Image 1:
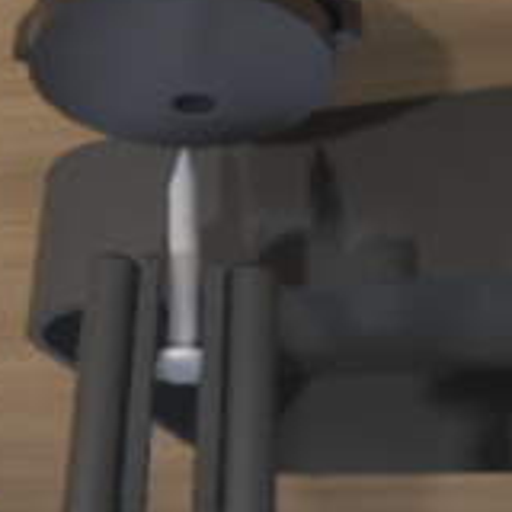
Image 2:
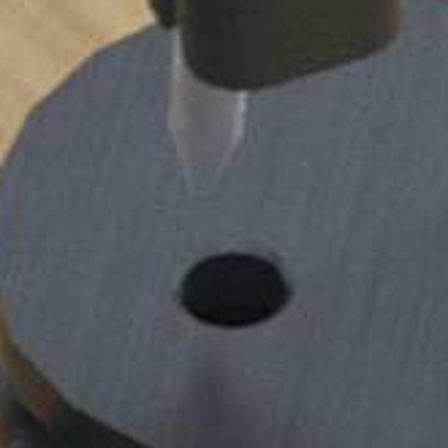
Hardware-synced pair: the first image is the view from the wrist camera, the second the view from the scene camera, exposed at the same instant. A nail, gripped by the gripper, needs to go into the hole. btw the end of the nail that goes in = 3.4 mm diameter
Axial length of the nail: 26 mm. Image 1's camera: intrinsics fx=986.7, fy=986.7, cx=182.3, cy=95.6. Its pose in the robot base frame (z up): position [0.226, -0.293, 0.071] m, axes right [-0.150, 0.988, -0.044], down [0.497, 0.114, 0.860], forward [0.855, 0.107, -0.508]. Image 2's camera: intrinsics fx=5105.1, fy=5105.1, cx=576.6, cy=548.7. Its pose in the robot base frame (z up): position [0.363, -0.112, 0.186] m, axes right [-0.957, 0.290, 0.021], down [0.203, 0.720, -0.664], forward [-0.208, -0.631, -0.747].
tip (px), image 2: (200, 203)
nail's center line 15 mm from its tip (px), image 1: (184, 268)
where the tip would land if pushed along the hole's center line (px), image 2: (203, 279)
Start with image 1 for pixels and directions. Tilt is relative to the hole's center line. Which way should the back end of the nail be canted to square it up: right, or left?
It should be canted left.
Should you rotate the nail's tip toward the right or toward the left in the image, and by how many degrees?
Toward the right, 2°
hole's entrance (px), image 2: (232, 284)
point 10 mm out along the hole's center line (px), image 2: (226, 132)
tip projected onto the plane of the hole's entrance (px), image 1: (186, 111)
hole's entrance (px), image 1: (194, 106)
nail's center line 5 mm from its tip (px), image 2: (205, 126)
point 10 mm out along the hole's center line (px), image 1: (191, 183)
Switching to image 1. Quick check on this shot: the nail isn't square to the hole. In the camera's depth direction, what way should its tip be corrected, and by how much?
Toward the camera, 4°
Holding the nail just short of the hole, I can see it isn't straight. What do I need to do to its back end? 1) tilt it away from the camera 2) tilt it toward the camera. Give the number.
1
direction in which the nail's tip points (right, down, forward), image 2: [-0.11, 0.65, 0.75]
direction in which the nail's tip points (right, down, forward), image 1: [0.00, -0.82, 0.57]
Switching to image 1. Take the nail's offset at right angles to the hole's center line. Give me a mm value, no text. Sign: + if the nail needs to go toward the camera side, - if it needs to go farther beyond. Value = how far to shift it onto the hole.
1.1
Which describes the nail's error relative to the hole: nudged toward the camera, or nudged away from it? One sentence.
It's nudged away from the camera.
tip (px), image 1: (184, 149)
